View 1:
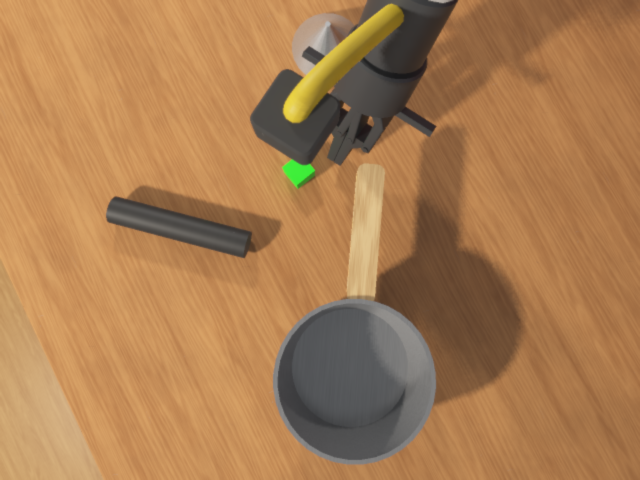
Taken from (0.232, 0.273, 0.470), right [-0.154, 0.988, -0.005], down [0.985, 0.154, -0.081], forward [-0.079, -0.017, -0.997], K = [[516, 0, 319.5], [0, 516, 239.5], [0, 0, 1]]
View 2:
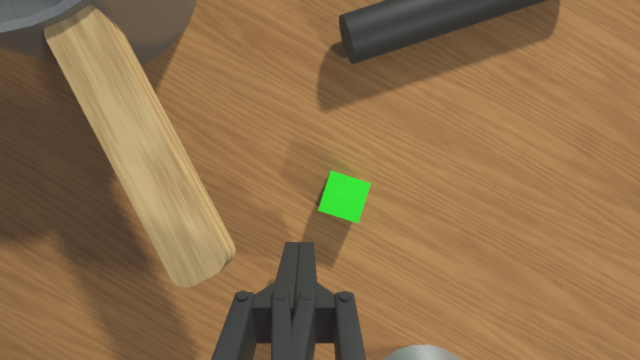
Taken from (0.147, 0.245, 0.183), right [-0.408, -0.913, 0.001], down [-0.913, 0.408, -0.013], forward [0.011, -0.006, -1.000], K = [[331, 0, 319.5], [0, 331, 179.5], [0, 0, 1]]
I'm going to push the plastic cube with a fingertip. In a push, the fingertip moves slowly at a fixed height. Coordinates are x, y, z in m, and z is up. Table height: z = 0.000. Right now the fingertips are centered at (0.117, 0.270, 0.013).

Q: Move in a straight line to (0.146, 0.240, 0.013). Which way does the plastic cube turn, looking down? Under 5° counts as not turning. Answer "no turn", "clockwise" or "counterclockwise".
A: clockwise
